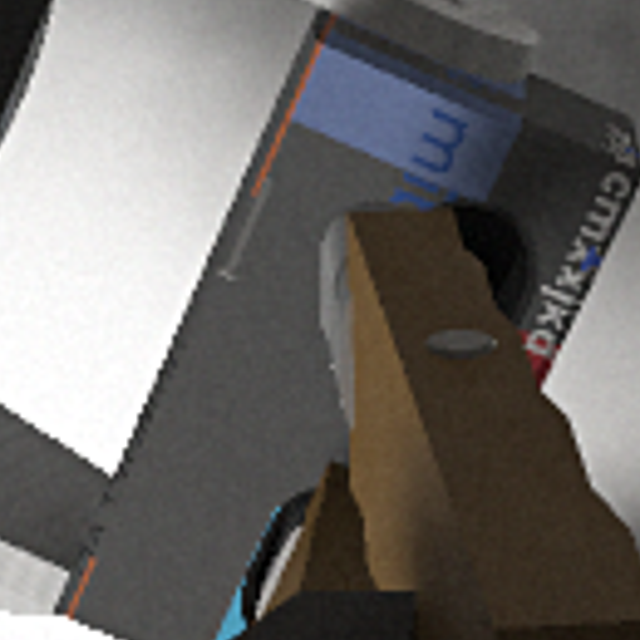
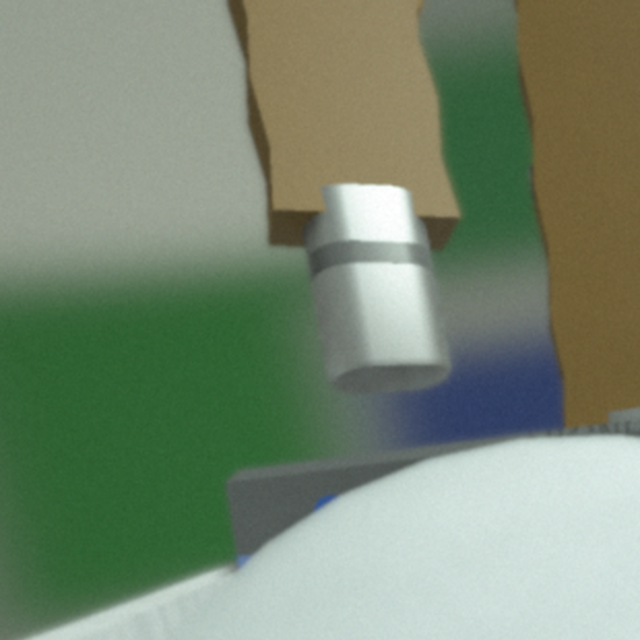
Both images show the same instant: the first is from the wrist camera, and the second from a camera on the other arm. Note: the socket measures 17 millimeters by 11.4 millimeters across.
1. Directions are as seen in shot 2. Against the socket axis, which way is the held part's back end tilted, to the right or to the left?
Left

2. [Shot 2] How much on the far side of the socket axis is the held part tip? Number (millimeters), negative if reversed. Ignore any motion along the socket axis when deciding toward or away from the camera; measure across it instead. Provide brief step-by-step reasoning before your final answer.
Shot 2: tip at (391, 379), socket at (420, 463)
Shot 1: tip at (376, 283), socket at (453, 297)
Let g be the gap along the axis, d the offset away from shot 2's camera, and s the offset to the right in shot 2
s ≈ -2.1 mm
In shot 2 it looks 10.4 mm out along the axis: 1.0 g - 0.08 d = 10.4
In shot 1 it looks -6.7 mm across the axis (right is positive): 0.98 d - 0.18 s = -6.7
Solving: g = 9.8 mm, d = -7.2 mm
Final answer: -7.2

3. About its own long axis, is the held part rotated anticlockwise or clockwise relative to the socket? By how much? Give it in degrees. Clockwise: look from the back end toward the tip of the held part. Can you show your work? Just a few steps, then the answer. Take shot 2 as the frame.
Across its tip, its midline runs from (333, 381) to (447, 376)
Matched to the socket, that would run from (334, 390) to (449, 368)
So it's rolled about 24° anticlockwise
Final answer: 24° anticlockwise

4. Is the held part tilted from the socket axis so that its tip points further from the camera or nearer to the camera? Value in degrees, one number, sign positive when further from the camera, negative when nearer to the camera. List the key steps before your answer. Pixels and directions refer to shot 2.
Tip at (391, 379)
30 mm back along its center line: (349, 144)
If it were straight, that would be at (355, 120)
The difference has a component of 20.0 px further from the camera
At about 4.2 px/mm, that's 20.0 / 4.2 = 4.8 mm
Its back end leans asin(4.8 / 30) = 9° that way, so its tip points nearer to the camera
Final answer: -9

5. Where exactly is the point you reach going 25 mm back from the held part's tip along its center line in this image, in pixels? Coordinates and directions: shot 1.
(409, 376)

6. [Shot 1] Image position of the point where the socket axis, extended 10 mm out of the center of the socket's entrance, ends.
(450, 329)

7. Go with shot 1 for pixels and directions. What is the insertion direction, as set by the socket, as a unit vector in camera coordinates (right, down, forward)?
[0.00, -0.24, 0.97]

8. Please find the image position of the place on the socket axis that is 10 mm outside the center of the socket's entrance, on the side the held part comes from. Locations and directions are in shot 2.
(410, 386)

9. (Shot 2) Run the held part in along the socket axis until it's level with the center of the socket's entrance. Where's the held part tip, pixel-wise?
(403, 460)

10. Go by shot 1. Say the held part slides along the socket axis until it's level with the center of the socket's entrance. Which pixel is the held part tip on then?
(383, 253)
